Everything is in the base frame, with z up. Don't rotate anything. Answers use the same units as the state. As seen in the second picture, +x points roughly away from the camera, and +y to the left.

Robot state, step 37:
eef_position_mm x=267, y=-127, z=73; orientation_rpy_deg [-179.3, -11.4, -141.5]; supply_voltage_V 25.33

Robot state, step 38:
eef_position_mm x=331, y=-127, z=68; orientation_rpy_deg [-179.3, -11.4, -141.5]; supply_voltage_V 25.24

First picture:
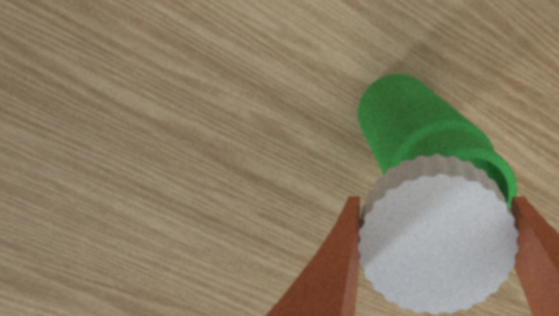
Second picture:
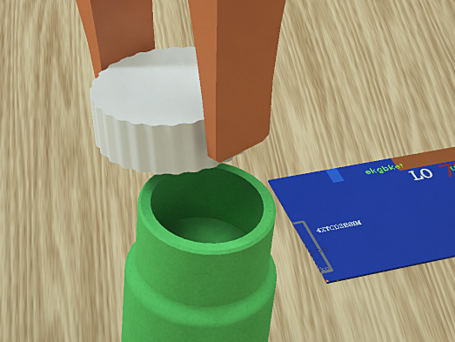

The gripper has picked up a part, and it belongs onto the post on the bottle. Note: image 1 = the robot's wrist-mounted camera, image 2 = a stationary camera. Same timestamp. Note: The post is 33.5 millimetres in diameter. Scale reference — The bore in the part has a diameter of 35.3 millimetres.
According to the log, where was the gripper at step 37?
x=267, y=-127, z=73

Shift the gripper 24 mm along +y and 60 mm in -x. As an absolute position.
x=271, y=-103, z=68
